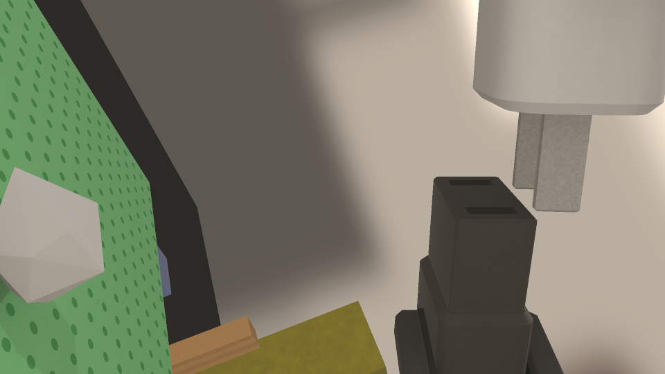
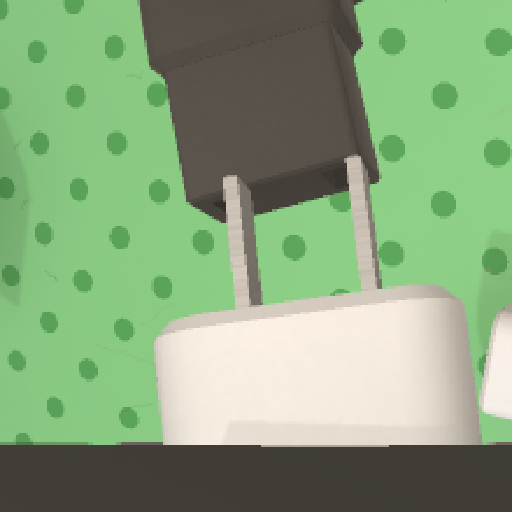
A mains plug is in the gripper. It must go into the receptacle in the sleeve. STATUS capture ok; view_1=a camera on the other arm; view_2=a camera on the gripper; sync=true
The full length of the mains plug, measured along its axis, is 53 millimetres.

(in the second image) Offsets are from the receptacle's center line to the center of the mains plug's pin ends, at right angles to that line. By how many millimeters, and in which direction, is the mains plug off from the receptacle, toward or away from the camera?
9.4 mm toward the camera
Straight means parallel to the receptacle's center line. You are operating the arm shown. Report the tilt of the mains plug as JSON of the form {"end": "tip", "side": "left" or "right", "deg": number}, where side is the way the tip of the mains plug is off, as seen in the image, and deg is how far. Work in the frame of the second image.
{"end": "tip", "side": "right", "deg": 5}
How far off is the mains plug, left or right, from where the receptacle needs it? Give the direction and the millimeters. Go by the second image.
1.5 mm right
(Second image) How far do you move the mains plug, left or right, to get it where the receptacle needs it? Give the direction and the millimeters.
1.5 mm left
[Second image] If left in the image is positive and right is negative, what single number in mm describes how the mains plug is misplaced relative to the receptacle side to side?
-1.5 mm
